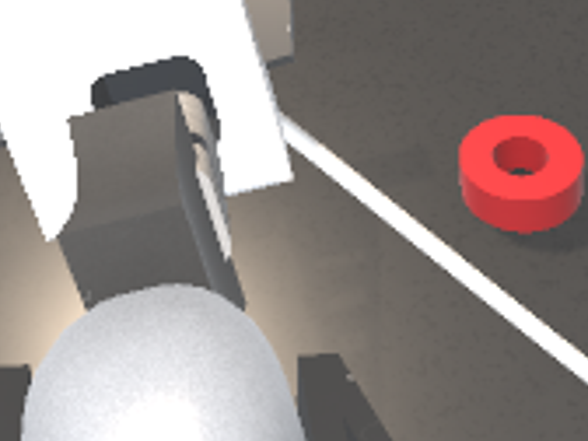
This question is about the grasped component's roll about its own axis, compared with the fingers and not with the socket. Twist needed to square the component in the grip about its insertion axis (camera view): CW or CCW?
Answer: CW
